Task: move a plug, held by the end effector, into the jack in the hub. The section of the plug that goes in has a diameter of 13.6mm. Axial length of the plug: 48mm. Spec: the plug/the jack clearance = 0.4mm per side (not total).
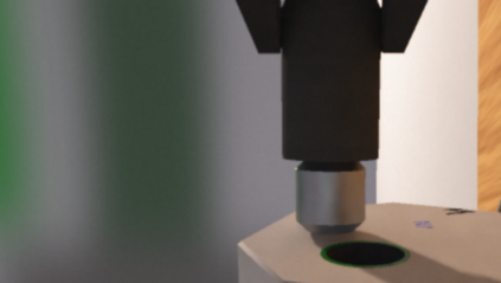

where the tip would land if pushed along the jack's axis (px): (330,232)

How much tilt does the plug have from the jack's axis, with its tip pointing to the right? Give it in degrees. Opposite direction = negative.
0
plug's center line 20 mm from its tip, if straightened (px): (330,126)

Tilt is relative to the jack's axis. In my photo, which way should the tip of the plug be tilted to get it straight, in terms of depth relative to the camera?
Away from the camera

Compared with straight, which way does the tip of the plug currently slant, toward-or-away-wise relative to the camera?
Toward the camera
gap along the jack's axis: 0.6 mm
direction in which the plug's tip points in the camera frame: [0.00, 0.97, 0.24]
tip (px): (330,229)
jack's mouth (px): (365,253)

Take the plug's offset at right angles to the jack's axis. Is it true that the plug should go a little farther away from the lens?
No

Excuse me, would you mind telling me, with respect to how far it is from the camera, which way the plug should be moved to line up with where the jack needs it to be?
Nearer the camera
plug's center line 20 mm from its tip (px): (330,126)
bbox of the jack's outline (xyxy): [326, 242, 405, 266]
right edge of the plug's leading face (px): (354,229)
